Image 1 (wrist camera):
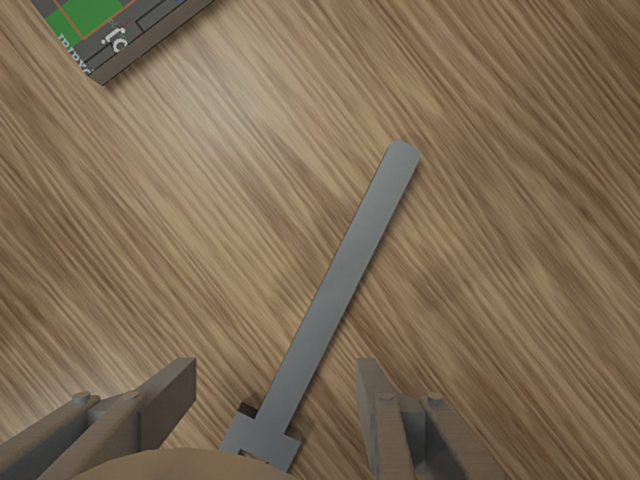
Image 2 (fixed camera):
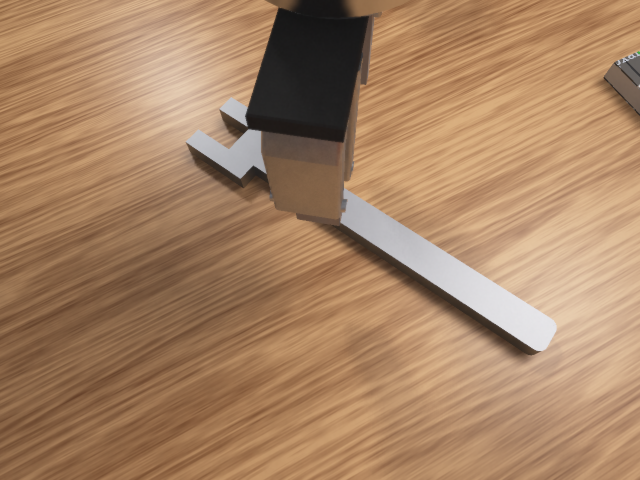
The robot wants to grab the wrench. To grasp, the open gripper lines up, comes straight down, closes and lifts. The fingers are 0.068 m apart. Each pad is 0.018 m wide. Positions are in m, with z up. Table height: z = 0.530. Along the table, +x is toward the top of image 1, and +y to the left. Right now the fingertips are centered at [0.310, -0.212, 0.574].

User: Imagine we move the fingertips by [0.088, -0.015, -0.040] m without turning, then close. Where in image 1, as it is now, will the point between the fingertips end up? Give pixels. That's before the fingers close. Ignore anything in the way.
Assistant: [313, 186]

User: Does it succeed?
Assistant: No.

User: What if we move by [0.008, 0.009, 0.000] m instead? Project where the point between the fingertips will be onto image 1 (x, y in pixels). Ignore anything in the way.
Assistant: [254, 359]

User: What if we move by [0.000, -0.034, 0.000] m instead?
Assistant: [355, 379]

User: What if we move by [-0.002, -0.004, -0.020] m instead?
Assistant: [289, 364]

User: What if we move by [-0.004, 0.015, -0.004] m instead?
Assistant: [244, 383]

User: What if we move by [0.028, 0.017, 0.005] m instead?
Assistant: [232, 316]

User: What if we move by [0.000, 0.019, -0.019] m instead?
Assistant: [241, 361]
